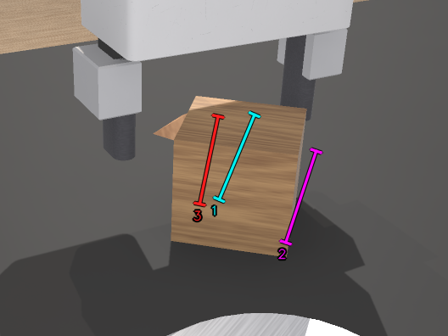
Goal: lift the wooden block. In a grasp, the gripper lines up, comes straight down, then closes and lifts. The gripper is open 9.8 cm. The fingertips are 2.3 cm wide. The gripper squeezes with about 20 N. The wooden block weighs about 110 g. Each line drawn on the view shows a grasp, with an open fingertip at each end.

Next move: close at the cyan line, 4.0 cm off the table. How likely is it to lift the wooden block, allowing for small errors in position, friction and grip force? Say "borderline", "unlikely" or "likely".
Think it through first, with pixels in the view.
Open fingertips: [219, 199] and [254, 114]
Way in: clear.
The fingers overlap it by 1.8 cm from their tips.
Width at the pads: 5.4 cm
Once gripped, the pads press on it head-on.
Weight: about 110 g
Center of mass: [239, 173], 0.2 cm horizontally from the middle of where it's gripped
The pads can hold that.
Answer: likely
